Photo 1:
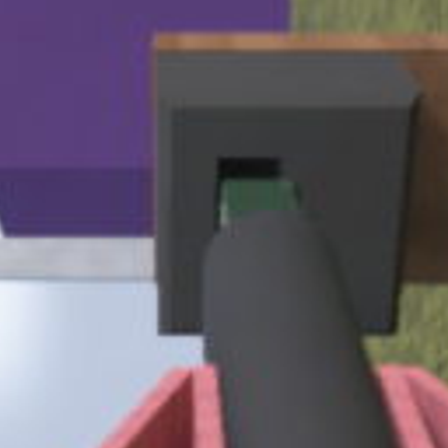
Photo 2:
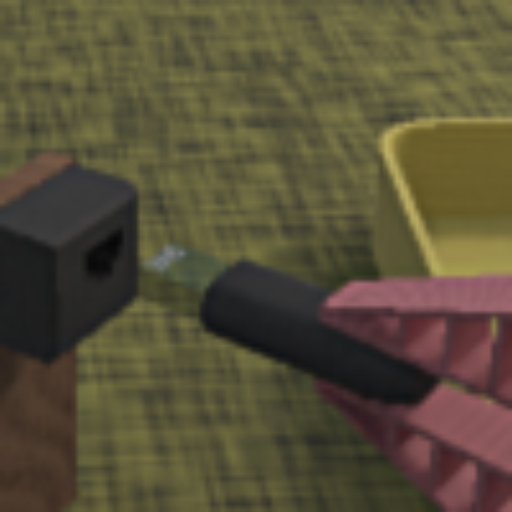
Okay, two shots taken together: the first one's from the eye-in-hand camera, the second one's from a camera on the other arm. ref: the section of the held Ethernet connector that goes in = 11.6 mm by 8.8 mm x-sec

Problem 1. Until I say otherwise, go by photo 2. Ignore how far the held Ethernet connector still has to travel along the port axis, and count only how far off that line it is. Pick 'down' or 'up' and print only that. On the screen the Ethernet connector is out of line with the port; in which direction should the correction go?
down
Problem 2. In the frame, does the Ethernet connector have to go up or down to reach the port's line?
It has to go down in the frame.
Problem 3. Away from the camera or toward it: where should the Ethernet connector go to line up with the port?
Toward it
